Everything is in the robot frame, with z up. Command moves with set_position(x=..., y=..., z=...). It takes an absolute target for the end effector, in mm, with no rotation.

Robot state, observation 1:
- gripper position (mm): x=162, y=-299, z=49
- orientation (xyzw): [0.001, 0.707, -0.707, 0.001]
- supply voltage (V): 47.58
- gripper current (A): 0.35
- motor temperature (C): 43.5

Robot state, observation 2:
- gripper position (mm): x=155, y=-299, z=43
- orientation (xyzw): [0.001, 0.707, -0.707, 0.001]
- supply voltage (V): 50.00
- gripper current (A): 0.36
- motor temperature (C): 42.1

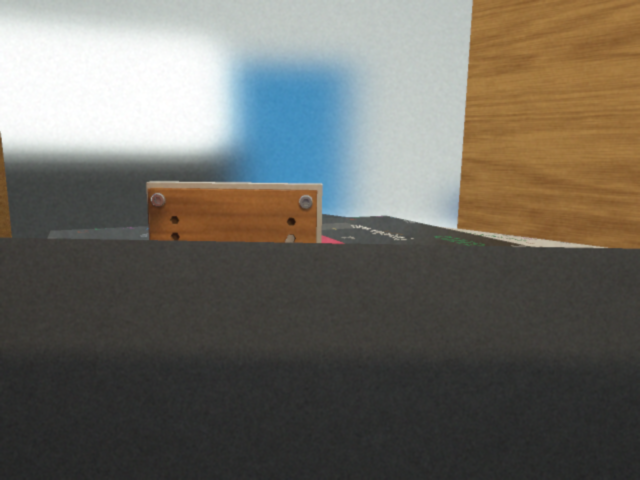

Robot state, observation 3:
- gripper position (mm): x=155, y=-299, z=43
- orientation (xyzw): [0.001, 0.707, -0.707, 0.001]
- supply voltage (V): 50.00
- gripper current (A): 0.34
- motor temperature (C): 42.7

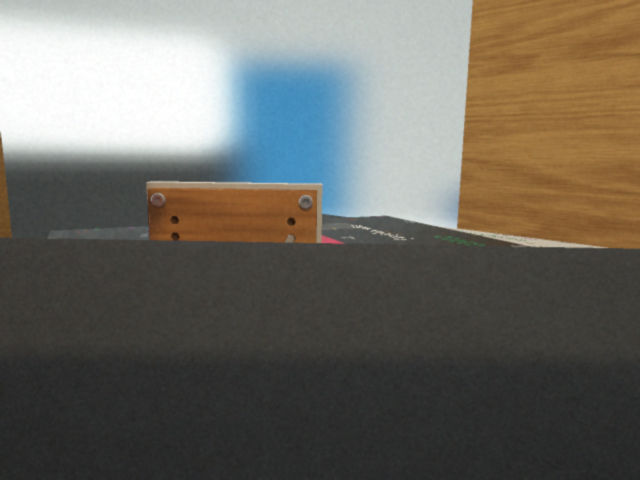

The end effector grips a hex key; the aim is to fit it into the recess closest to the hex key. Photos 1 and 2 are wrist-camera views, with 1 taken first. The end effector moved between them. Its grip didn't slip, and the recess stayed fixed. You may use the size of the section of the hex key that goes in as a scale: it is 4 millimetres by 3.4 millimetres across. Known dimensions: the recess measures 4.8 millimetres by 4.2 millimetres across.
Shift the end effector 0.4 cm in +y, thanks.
set_position(x=155, y=-295, z=43)
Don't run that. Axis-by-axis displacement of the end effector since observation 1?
x=-7, y=0, z=-6
